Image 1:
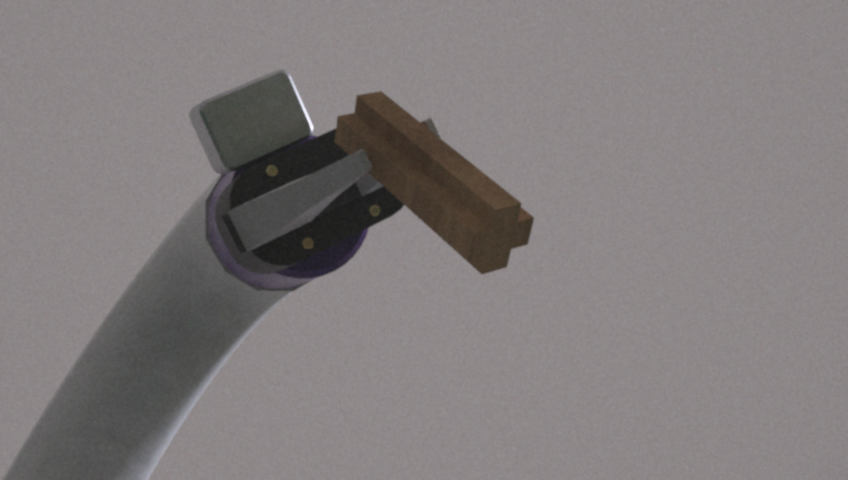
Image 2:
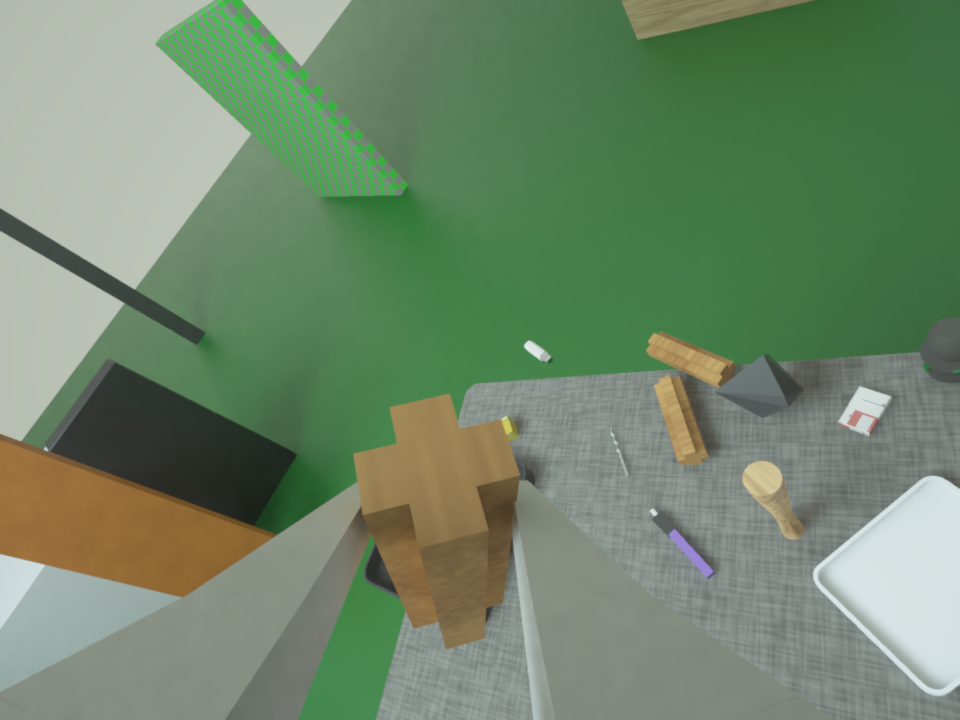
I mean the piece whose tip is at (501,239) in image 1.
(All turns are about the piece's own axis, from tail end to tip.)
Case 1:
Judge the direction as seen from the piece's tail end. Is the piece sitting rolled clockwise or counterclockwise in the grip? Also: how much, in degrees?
15° counterclockwise
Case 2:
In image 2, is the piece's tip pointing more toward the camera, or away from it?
away
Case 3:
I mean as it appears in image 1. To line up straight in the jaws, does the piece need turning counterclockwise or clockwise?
counterclockwise
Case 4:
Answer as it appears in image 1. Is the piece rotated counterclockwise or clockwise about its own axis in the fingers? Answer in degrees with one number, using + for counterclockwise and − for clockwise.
-15
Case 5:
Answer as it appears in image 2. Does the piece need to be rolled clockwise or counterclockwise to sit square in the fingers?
clockwise
